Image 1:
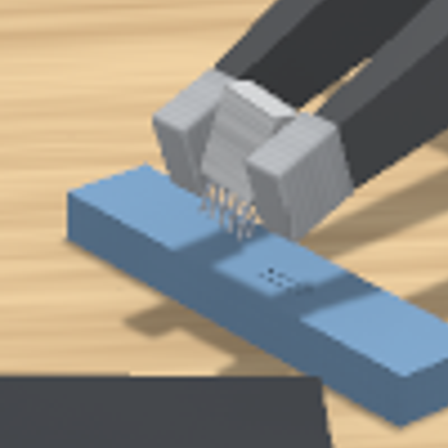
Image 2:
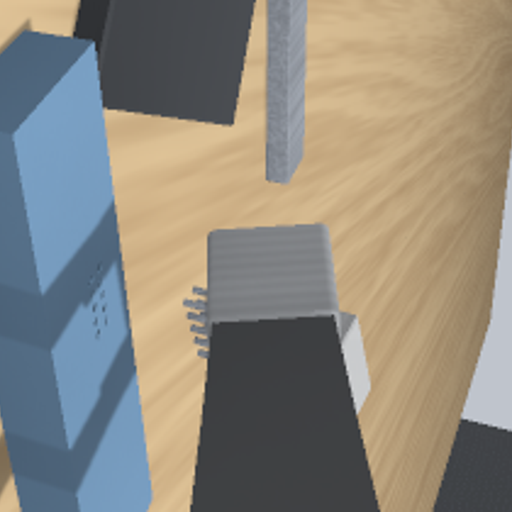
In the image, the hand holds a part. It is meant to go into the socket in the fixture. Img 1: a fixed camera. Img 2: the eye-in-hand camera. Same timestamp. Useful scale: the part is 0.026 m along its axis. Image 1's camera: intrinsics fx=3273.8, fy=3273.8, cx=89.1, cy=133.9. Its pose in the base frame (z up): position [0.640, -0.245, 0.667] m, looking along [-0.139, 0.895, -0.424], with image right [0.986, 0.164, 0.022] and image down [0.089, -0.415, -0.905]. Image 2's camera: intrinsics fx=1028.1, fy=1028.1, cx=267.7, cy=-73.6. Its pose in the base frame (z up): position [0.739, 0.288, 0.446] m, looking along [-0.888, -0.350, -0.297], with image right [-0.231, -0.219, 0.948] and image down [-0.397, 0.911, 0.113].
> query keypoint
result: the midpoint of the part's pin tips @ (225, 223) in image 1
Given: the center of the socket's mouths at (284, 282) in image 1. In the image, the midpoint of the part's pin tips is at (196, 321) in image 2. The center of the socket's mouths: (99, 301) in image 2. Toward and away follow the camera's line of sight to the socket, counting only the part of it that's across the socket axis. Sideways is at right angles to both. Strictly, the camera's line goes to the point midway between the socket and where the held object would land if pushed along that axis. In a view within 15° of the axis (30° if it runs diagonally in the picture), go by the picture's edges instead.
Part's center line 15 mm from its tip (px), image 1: (246, 151)
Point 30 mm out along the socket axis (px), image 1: (292, 135)
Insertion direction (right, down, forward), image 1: [-0.02, 0.91, 0.42]
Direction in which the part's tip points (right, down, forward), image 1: [-0.24, 0.88, 0.41]
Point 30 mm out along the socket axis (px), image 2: (302, 351)
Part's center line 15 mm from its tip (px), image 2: (285, 347)
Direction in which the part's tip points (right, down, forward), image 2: [-0.87, -0.06, 0.50]
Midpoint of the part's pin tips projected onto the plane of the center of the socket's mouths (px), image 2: (128, 304)
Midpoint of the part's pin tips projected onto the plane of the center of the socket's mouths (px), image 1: (222, 277)
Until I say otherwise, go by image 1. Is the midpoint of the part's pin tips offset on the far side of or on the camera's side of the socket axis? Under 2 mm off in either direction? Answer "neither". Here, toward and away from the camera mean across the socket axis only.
neither
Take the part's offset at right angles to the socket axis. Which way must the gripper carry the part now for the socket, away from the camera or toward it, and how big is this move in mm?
Toward the camera, 0.8 mm.
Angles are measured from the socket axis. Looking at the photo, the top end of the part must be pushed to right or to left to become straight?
left
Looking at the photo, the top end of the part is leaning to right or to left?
right
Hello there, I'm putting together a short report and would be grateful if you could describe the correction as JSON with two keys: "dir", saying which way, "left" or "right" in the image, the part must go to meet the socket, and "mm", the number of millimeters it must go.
{"dir": "right", "mm": 11.4}
